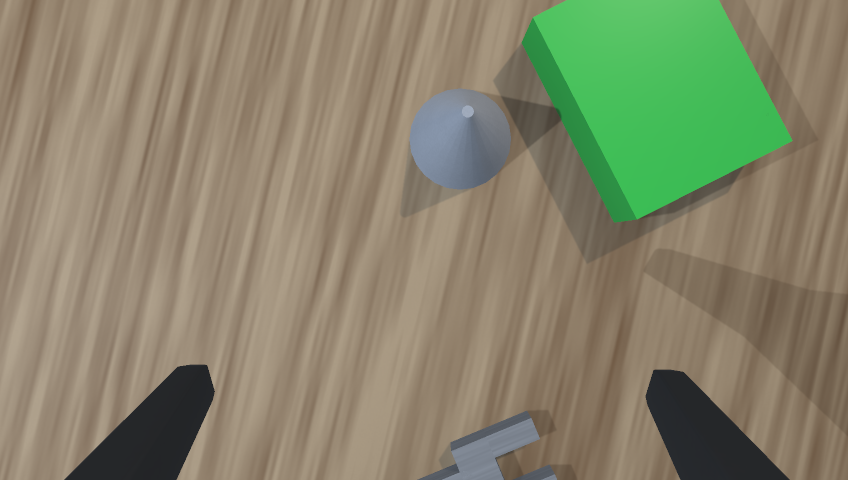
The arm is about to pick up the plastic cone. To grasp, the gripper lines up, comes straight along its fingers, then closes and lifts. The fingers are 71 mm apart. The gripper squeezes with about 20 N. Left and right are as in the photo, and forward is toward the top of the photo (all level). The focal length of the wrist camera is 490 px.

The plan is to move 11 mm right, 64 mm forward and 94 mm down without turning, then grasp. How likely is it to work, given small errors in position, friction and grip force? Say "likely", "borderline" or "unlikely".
borderline

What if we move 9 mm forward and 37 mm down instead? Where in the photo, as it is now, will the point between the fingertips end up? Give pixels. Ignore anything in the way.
(429, 302)

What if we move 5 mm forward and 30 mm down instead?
(429, 322)

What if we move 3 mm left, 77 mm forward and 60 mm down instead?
(418, 53)

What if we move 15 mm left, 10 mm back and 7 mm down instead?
(345, 425)

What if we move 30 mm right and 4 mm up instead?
(626, 388)

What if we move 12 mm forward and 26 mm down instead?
(429, 293)
